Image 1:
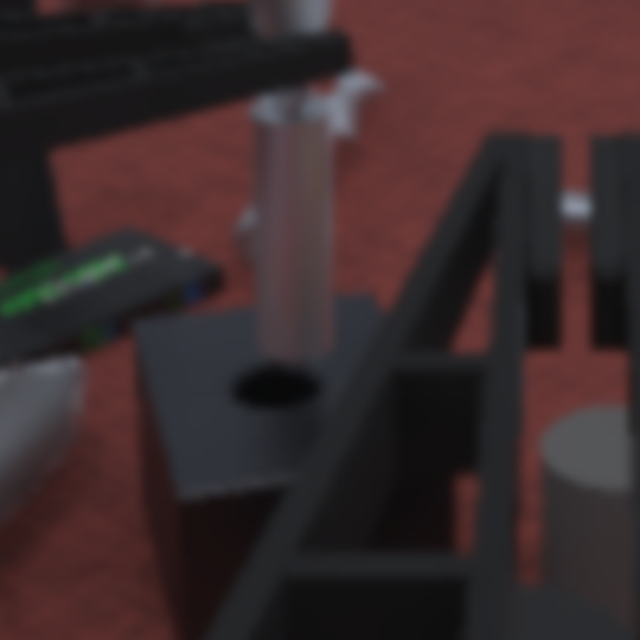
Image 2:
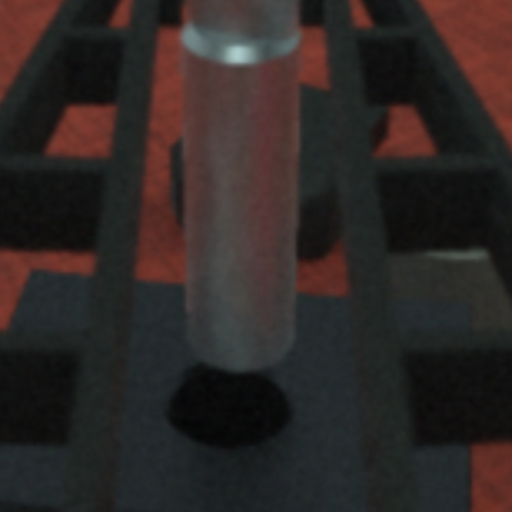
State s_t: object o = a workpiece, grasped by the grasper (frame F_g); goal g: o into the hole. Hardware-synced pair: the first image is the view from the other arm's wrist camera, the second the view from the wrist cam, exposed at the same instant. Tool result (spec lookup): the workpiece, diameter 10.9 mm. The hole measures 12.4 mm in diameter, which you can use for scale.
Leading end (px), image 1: x=295, y=349
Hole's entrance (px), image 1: x=276, y=385
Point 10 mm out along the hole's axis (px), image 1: x=273, y=322
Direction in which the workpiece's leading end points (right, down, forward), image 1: [-0.02, 0.95, 0.30]
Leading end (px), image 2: x=240, y=345
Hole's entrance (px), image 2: x=229, y=402
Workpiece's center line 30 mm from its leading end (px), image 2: x=241, y=97
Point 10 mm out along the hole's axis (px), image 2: x=228, y=329
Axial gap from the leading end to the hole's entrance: 5.7 mm
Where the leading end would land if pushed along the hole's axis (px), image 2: x=240, y=385
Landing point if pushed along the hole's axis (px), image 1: x=296, y=385

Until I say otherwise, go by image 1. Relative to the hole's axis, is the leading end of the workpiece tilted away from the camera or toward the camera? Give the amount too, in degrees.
0°

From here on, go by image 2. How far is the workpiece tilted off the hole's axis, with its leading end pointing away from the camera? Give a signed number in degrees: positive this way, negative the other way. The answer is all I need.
-1

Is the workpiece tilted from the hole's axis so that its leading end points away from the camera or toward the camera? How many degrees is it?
Toward, 1°
